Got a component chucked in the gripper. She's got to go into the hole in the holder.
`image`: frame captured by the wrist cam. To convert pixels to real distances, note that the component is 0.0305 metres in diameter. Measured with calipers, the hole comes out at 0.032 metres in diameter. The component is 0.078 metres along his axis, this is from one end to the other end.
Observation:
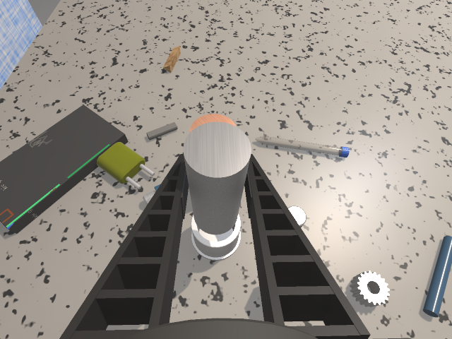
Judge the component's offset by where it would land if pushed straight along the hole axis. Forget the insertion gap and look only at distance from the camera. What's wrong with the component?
Too close to the camera.
